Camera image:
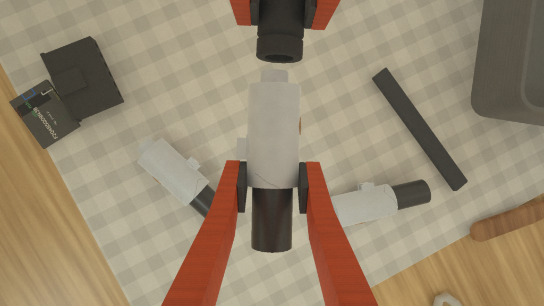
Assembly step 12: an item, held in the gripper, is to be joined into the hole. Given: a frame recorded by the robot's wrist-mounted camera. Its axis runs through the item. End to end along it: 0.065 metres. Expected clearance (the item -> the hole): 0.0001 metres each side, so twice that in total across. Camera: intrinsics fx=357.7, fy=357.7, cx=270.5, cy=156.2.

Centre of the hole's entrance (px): (279, 58)
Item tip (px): (274, 71)
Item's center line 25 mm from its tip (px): (273, 139)
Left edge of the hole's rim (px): (264, 57)
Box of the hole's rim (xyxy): [265, 54, 293, 61]
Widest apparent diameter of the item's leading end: 27 px
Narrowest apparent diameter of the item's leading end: 5 px
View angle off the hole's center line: 77°
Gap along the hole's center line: 5.2 mm
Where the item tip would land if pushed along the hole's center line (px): (275, 57)
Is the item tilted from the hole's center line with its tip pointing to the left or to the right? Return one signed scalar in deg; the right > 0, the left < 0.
-2
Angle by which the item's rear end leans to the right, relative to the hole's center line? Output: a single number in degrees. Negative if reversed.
2
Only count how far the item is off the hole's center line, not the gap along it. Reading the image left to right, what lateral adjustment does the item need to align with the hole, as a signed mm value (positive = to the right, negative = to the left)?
+1.5 mm
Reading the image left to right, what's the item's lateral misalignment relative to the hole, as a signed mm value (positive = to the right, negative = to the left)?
-1.5 mm
